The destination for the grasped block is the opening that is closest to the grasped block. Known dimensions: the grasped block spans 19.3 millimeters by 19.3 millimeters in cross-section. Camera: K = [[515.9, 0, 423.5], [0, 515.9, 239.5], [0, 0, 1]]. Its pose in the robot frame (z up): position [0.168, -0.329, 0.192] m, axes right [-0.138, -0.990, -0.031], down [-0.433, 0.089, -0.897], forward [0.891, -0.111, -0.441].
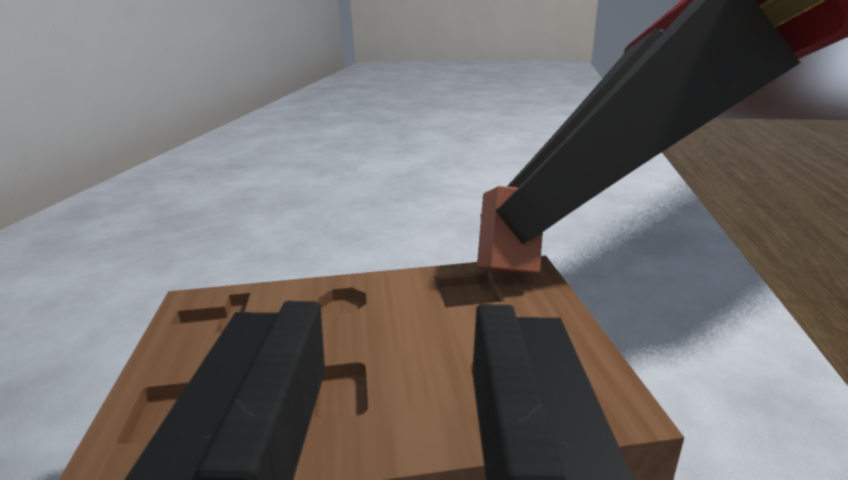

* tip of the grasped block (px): (506, 270)
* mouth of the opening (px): (467, 288)
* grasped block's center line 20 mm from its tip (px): (511, 220)
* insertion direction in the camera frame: [0.03, 0.90, 0.44]
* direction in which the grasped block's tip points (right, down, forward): [-0.09, 0.99, -0.07]
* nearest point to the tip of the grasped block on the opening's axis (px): (467, 274)
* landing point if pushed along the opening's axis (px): (506, 284)
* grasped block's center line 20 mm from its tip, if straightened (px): (509, 224)
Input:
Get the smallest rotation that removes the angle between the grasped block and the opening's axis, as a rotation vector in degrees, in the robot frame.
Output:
[-11, -29, 0]
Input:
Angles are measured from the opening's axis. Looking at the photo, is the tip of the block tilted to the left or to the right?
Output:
To the left.
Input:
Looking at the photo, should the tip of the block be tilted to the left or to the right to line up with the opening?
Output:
To the right.
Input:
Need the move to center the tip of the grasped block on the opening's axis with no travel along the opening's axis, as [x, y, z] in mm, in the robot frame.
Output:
[-0.1, 15.7, 0.0]
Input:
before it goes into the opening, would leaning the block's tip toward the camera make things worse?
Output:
yes
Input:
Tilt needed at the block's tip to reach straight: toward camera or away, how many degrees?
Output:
Away, 30.9°
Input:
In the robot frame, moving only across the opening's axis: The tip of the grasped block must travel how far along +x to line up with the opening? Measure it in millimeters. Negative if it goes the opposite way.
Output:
0
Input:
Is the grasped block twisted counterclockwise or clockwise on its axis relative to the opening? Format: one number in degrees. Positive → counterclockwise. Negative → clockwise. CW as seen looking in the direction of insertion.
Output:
1.4
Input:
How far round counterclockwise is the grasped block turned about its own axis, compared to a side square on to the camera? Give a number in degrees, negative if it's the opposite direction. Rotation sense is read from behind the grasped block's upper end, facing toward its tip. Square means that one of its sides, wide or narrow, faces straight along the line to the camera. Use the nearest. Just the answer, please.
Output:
19.4
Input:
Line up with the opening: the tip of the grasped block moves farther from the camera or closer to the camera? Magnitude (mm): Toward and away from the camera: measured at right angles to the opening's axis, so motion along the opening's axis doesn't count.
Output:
4 mm closer
